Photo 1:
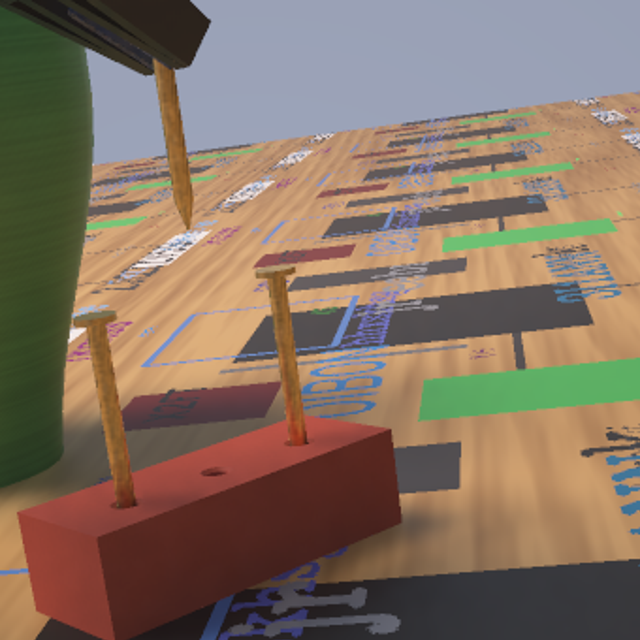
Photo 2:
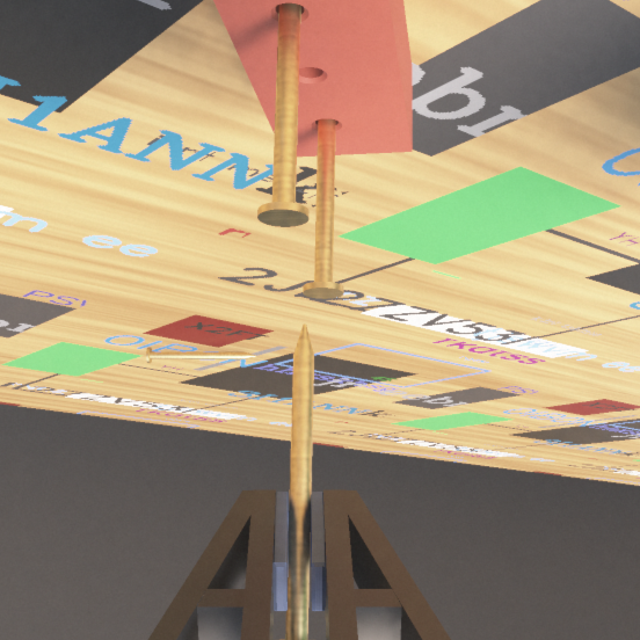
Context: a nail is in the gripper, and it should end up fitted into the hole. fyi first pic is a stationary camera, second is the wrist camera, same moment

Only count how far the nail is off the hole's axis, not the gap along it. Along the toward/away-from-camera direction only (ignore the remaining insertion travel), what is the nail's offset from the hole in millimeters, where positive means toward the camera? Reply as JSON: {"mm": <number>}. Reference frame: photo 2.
{"mm": -1.6}

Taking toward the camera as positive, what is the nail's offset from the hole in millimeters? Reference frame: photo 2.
-1.6 mm

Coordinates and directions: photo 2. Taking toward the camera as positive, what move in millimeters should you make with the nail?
1.6 mm
